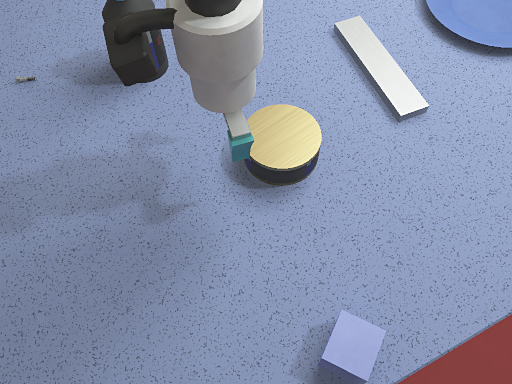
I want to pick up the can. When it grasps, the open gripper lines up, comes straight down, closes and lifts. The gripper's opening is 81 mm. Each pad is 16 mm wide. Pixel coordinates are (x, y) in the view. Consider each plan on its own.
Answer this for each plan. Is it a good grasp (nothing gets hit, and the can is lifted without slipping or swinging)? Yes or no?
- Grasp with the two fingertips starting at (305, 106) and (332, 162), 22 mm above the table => No
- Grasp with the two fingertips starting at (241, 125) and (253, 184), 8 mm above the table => No
